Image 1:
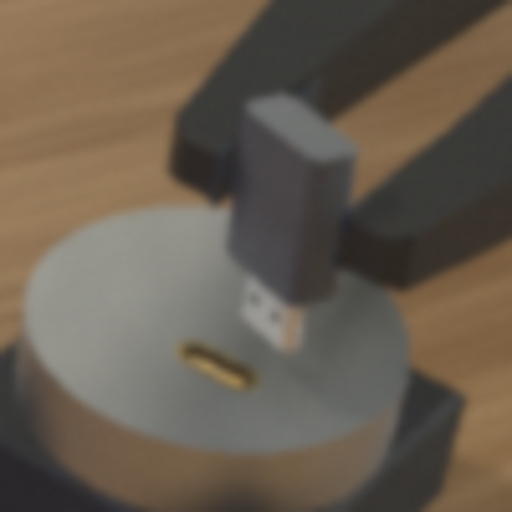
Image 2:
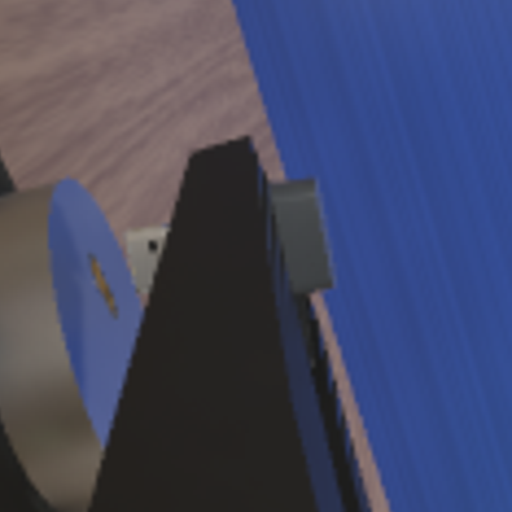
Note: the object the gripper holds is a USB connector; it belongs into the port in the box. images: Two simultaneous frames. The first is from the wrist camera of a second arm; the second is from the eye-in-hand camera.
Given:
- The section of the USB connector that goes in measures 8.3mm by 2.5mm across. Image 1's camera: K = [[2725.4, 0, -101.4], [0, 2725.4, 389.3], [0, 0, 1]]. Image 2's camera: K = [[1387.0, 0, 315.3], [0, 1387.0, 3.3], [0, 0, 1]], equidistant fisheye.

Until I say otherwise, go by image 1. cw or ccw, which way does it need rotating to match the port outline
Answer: ccw
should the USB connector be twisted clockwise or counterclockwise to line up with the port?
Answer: counterclockwise
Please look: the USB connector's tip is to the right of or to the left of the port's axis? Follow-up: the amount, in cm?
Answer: right, 0.47 cm
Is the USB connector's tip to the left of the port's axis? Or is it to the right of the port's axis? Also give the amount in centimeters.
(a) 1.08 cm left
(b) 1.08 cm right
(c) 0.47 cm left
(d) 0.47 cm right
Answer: d
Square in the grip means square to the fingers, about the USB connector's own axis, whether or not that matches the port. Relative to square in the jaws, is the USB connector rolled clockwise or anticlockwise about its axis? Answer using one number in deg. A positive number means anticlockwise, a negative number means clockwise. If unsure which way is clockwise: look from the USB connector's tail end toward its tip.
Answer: -23
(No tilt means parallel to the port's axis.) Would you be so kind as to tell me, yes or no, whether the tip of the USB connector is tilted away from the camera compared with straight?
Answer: No
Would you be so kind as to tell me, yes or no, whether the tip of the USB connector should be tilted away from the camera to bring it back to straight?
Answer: Yes
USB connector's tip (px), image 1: (270, 332)
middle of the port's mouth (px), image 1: (217, 365)
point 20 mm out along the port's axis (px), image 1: (246, 214)
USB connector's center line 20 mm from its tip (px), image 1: (296, 164)
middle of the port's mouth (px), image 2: (103, 286)
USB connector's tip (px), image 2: (131, 262)
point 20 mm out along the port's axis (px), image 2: (253, 245)
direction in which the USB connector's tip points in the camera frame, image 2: [-0.98, 0.18, 0.08]
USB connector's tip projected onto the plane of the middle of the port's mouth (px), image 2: (90, 273)
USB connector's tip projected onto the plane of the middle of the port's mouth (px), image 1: (262, 371)
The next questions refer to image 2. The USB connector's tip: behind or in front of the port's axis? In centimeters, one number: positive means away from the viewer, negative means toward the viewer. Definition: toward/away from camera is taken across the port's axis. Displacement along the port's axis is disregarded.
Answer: -0.43
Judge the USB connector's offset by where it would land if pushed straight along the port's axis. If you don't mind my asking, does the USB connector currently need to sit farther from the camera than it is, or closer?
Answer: farther
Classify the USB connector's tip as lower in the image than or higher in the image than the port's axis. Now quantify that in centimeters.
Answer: higher, 0.19 cm
